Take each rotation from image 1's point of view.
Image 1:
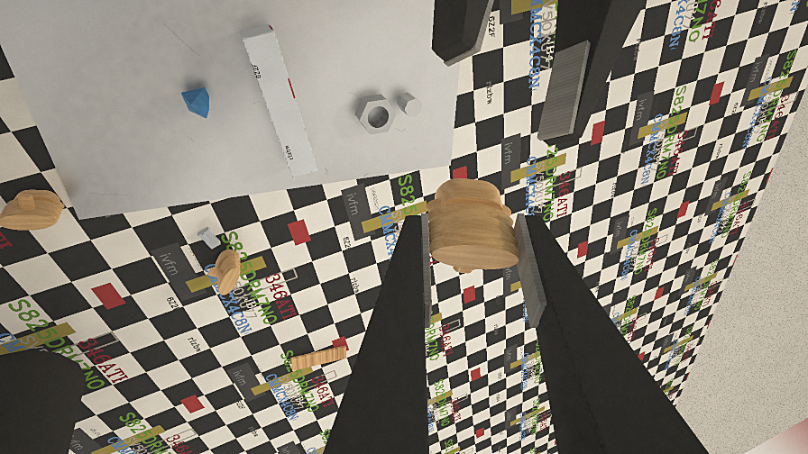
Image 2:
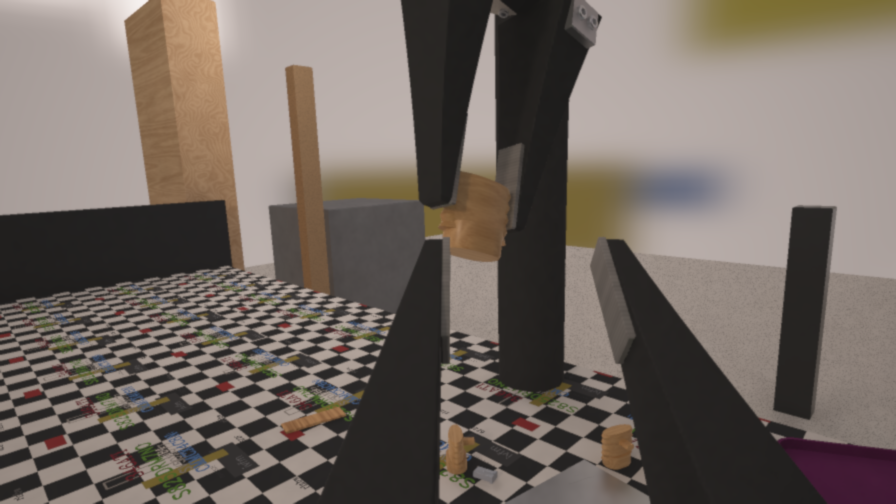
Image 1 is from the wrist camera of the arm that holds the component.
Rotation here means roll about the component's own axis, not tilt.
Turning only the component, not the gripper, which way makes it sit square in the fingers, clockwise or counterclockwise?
counterclockwise
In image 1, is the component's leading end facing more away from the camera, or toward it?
away
